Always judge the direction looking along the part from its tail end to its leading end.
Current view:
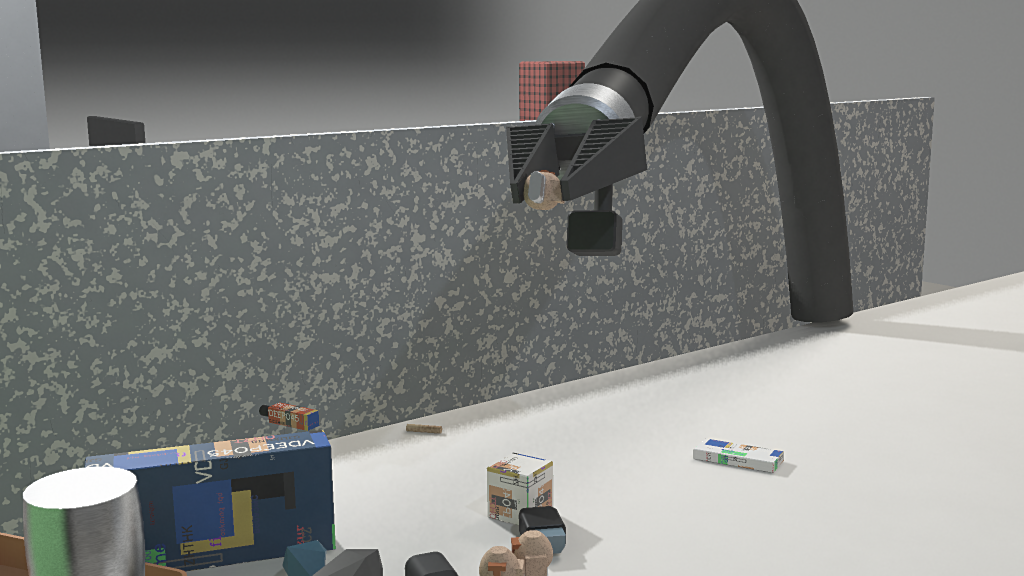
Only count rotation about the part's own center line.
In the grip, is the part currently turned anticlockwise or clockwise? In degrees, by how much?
7° anticlockwise
